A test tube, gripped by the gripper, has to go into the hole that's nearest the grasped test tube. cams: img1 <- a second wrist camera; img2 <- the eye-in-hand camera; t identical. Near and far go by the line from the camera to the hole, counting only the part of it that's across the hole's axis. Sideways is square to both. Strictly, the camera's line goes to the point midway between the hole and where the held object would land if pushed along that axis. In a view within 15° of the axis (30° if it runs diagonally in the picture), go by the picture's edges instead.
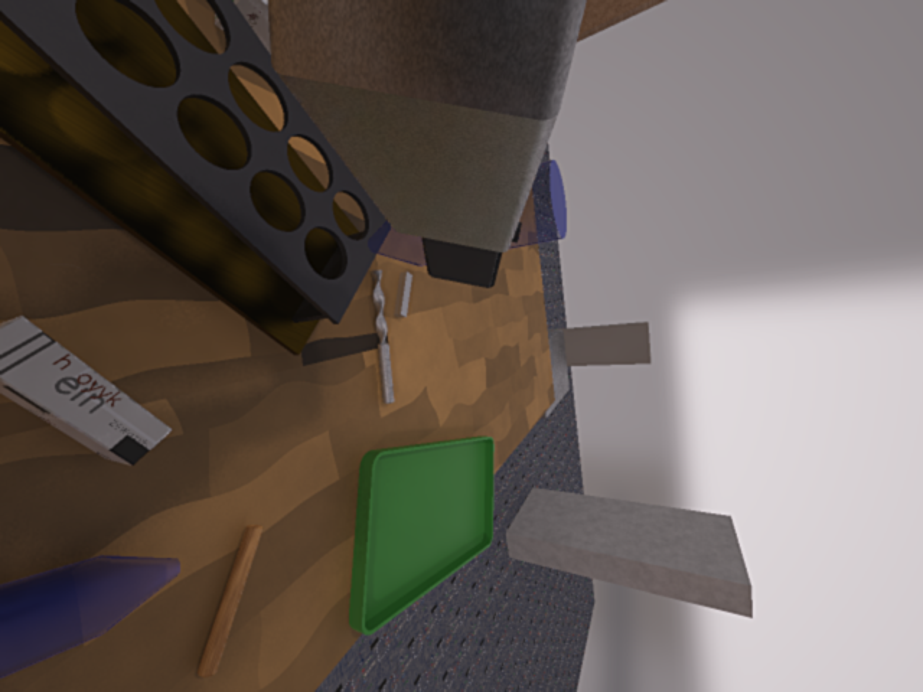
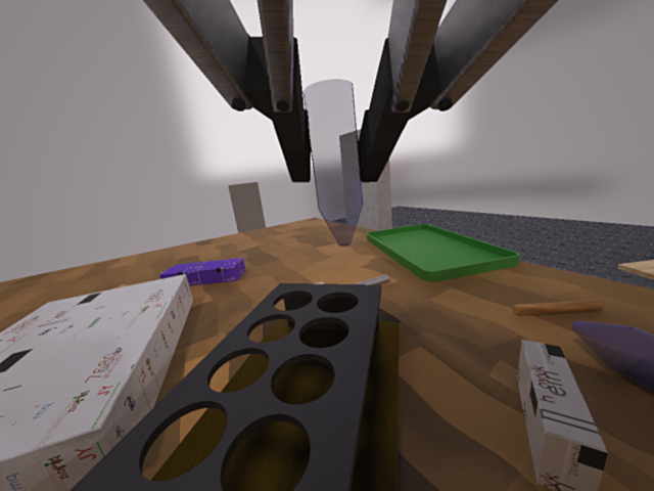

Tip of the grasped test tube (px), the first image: x=372, y=245
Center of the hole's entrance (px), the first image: x=327, y=253
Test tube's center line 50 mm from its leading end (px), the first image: x=469, y=222
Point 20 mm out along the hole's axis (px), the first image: x=353, y=246
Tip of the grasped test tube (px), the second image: x=344, y=245
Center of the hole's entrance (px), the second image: x=337, y=301
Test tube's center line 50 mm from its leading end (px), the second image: x=335, y=159
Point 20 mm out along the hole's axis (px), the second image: x=334, y=274
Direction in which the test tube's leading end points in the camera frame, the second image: [0.12, 0.96, 0.24]
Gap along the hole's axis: 41 mm
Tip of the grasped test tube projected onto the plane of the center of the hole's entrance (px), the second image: x=350, y=304
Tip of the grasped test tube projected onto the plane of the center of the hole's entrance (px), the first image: x=314, y=260
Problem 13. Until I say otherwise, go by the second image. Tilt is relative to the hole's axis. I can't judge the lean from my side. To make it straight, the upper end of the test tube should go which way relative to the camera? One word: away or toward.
toward
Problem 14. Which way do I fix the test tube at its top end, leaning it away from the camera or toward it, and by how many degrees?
Toward the camera, 2°
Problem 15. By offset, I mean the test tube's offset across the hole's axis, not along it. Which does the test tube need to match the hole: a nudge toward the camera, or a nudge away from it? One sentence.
It needs a nudge away from the camera.
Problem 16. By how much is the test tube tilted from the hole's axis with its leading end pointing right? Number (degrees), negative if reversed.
1
